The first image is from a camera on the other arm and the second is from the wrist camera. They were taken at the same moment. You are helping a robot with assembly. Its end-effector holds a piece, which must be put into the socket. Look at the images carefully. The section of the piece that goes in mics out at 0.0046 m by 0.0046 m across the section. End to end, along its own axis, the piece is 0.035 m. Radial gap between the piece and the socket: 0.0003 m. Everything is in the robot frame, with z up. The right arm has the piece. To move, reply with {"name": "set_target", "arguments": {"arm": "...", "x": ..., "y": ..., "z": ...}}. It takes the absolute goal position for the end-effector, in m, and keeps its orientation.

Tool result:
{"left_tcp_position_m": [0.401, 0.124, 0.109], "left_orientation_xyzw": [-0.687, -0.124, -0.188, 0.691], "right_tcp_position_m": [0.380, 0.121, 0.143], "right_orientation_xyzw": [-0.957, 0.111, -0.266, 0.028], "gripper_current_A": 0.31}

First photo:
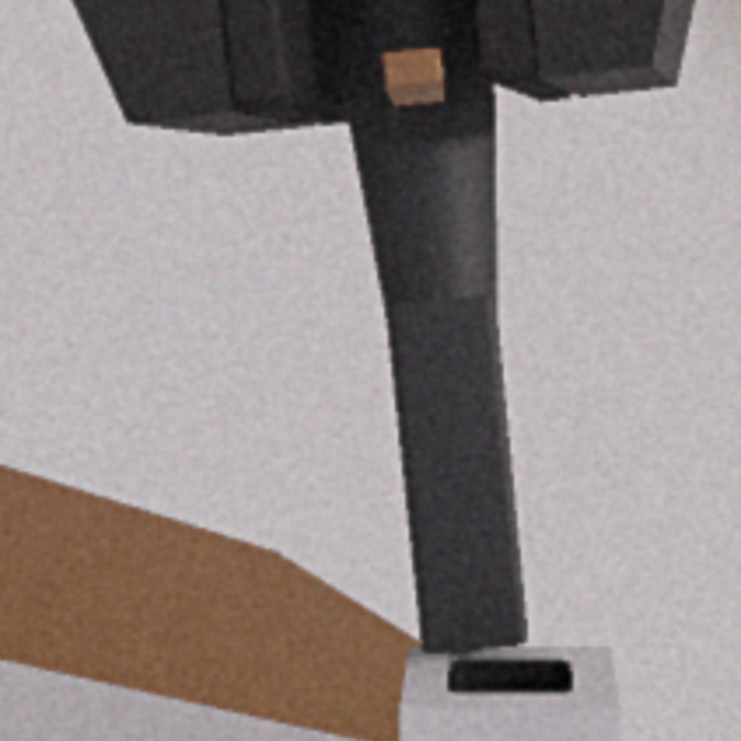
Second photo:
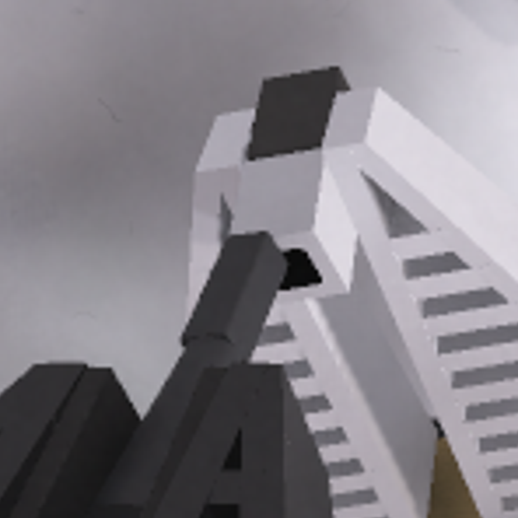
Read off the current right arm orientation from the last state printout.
[-0.957, 0.111, -0.266, 0.028]
